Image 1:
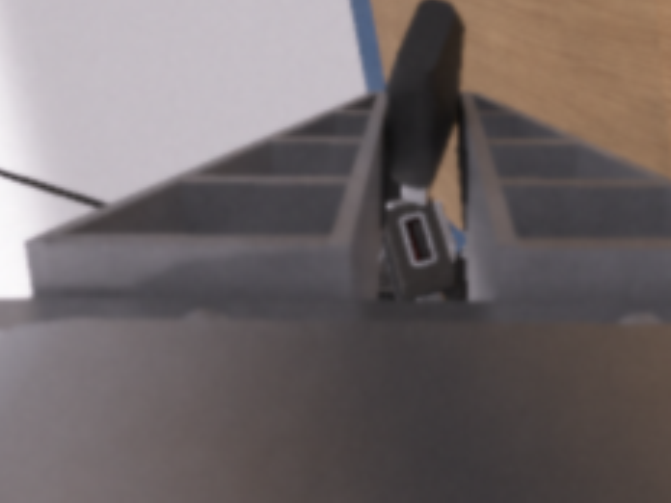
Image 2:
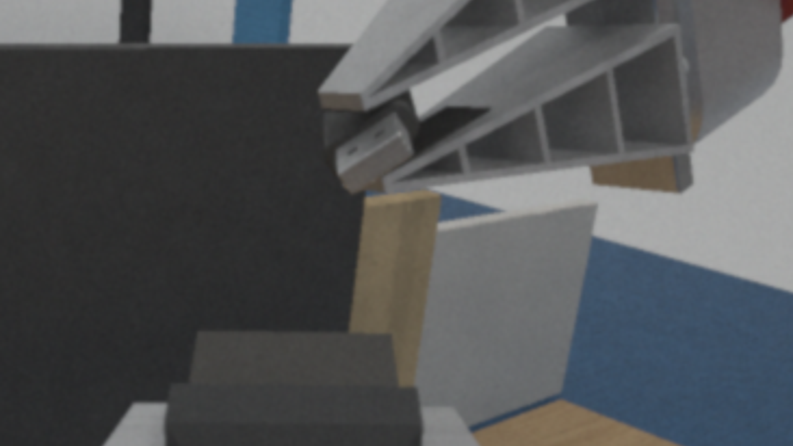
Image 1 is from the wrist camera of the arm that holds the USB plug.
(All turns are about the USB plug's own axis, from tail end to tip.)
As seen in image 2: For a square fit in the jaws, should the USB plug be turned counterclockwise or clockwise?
Clockwise
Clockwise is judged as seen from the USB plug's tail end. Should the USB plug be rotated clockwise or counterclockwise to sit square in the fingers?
Counterclockwise
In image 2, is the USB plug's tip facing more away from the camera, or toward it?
Toward
